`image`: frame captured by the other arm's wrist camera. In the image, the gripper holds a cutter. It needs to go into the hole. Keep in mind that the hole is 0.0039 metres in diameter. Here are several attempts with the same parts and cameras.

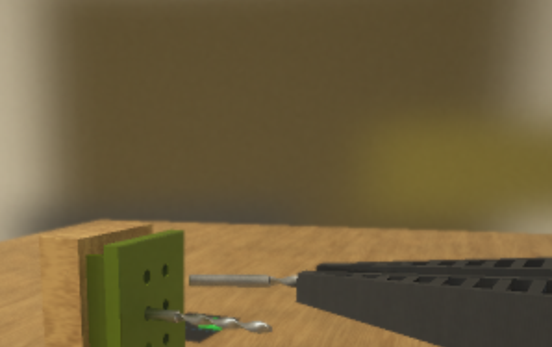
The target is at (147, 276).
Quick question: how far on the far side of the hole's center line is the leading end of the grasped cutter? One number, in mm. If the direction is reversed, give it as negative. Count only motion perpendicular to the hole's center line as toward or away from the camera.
+3

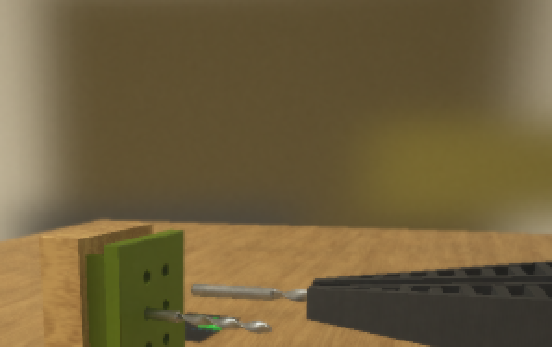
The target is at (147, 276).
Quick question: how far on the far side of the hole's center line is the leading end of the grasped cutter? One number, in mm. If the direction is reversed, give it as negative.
-1

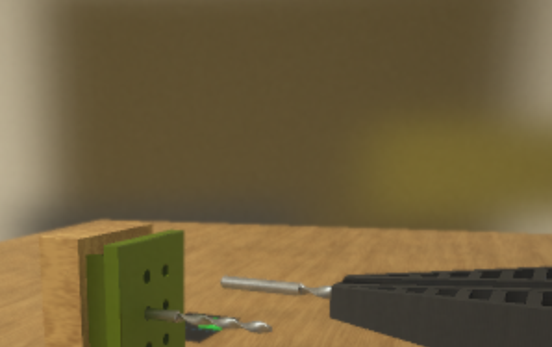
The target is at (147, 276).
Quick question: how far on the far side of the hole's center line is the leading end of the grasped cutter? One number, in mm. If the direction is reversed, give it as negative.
+2

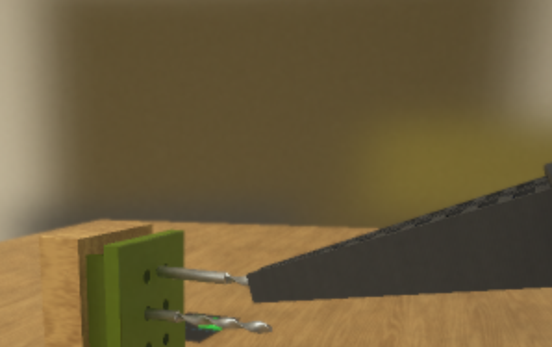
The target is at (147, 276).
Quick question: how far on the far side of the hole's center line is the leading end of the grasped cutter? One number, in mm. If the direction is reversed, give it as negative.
+6

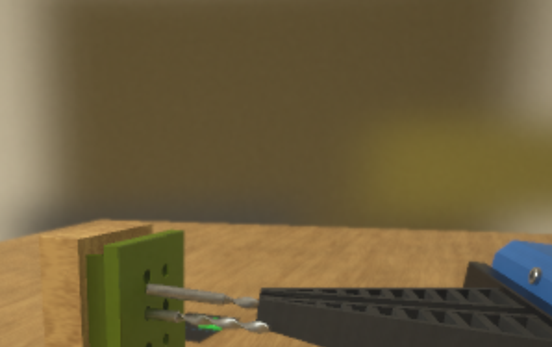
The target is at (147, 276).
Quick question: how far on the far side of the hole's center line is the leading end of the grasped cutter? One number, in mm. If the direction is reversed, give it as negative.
-1

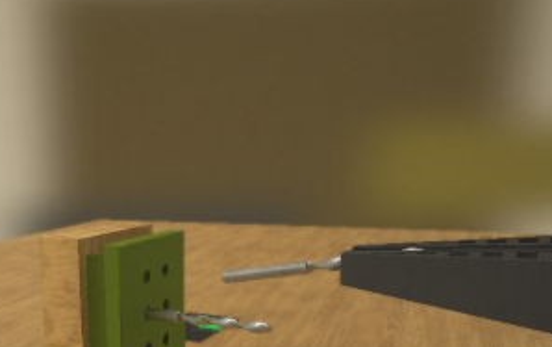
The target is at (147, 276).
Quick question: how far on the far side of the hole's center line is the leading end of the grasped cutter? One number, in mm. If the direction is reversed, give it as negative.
0

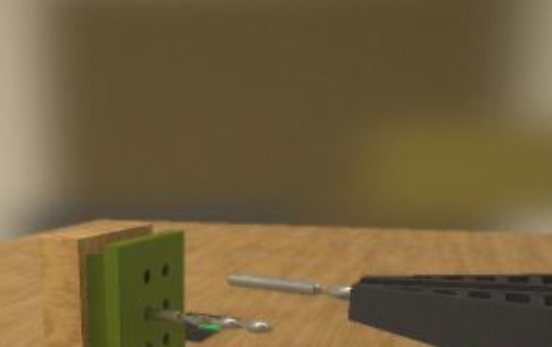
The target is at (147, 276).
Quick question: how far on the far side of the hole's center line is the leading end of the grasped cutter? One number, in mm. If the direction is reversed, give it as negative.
-7

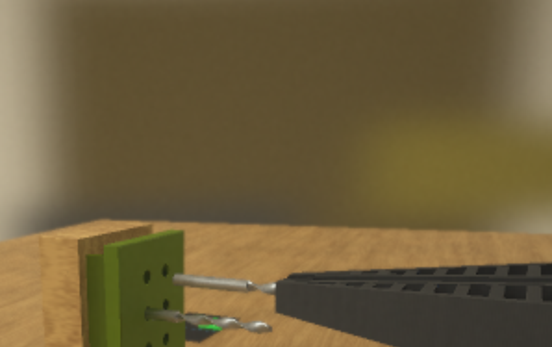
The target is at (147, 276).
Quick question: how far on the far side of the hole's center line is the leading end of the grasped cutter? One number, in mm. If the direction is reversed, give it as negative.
0
